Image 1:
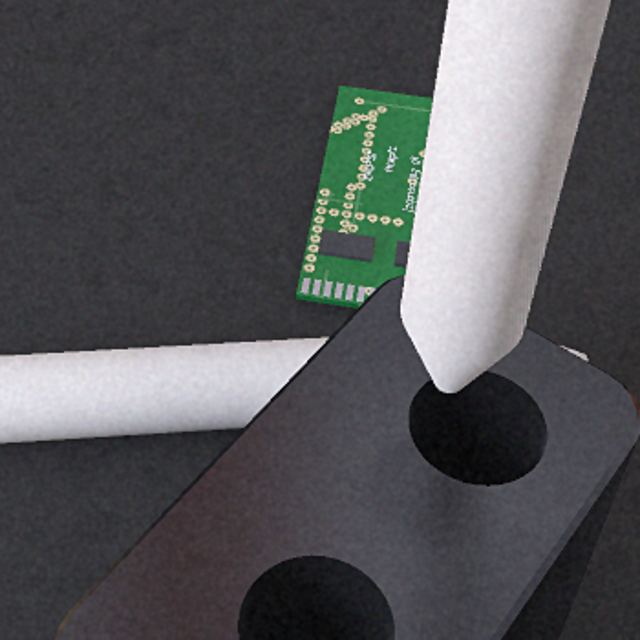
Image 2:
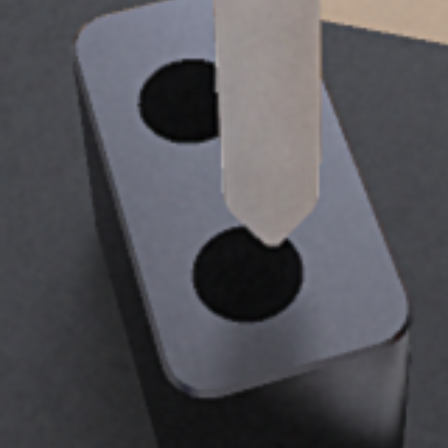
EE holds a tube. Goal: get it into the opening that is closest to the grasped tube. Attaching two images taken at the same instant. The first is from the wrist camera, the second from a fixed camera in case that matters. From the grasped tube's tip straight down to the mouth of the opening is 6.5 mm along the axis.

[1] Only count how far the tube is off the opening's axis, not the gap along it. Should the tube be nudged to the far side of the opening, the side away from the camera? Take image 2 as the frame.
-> No
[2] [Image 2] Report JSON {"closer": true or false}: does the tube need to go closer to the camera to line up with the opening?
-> {"closer": true}
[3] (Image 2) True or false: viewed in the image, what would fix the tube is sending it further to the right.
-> False
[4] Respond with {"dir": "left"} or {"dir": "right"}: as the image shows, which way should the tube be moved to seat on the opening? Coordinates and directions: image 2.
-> {"dir": "left"}
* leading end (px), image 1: [448, 381]
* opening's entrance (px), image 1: [477, 425]
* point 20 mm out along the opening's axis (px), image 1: [503, 319]
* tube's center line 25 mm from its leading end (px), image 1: [478, 237]
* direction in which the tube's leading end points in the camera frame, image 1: [-0.03, 0.72, 0.69]
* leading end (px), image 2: [272, 235]
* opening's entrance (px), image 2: [248, 273]
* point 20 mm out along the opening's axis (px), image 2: [244, 198]
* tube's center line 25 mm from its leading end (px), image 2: [270, 137]
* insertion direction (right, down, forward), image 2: [-0.01, 0.68, 0.73]
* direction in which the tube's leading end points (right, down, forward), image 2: [-0.01, 0.68, 0.73]
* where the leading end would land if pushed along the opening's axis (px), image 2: [273, 258]
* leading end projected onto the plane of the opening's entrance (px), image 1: [441, 413]
